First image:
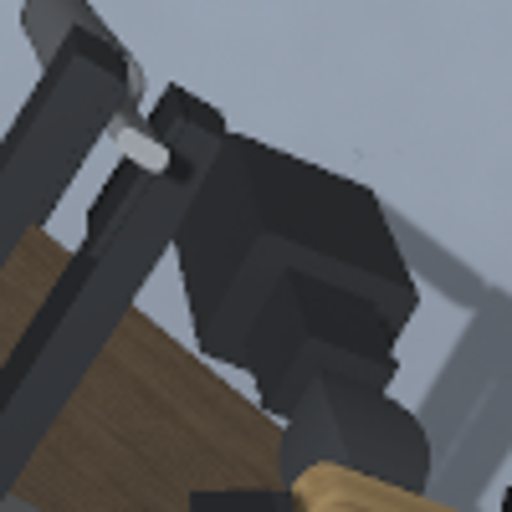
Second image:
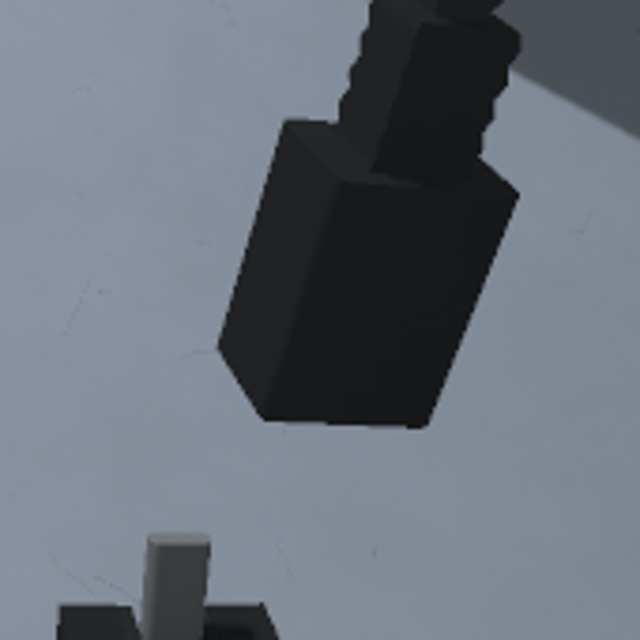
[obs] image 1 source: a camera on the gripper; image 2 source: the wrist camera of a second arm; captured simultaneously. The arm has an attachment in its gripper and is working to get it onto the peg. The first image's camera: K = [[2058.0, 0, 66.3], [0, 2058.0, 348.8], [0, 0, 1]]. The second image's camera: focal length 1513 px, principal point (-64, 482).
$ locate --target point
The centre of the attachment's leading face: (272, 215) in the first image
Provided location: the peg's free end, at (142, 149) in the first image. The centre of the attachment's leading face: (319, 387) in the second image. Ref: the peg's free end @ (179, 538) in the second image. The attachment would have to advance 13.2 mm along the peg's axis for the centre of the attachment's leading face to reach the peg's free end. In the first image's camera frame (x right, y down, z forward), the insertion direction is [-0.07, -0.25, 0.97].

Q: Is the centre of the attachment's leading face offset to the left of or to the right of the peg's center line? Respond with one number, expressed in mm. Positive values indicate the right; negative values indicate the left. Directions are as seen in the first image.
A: +11

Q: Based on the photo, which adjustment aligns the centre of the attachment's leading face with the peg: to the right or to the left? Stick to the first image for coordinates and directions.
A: Left
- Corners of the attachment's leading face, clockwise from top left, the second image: (212, 346), (372, 355), (431, 431), (260, 423)
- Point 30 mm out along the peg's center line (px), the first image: (178, 206)
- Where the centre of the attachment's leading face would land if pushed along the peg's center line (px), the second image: (301, 527)
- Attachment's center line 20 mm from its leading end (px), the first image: (306, 315)
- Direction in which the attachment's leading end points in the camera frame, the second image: [-0.15, 0.82, 0.55]
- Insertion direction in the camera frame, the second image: [-0.02, 0.93, 0.37]
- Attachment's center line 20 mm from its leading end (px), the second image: (393, 171)

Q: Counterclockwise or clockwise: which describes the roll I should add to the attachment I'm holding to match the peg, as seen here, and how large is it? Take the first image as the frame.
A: Clockwise, 7°.

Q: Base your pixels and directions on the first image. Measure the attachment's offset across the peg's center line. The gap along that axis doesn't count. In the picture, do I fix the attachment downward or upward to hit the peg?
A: Fix it upward in the picture.

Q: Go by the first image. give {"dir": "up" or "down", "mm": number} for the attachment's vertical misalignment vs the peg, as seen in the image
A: {"dir": "down", "mm": 4}
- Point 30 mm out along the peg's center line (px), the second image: (210, 196)
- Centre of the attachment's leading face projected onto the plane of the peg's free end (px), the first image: (251, 190)

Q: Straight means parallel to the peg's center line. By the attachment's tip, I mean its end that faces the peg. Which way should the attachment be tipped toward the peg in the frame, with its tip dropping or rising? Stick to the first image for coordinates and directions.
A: dropping

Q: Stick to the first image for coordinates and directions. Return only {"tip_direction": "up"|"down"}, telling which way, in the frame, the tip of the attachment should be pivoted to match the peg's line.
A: {"tip_direction": "down"}

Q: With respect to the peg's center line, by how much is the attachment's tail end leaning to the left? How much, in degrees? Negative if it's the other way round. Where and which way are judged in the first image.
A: +1
